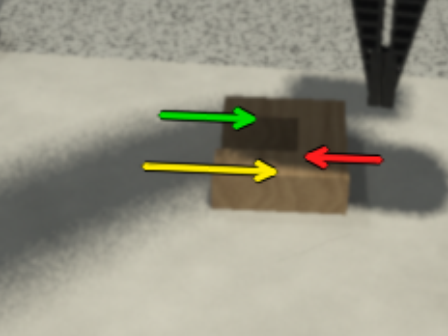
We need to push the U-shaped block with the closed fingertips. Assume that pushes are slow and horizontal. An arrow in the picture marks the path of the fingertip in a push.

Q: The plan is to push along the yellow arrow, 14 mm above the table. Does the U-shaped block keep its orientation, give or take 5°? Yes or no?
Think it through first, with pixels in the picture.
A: The push goes from (145, 166) to (272, 171).
In the picture, it goes mostly right.
The center of mass is at (291, 151). Projected to the push's height, it's at (291, 144).
The push's line passes below the center of mass.
Pushing right, below the center of mass, turns it counterclockwise.
Answer: No
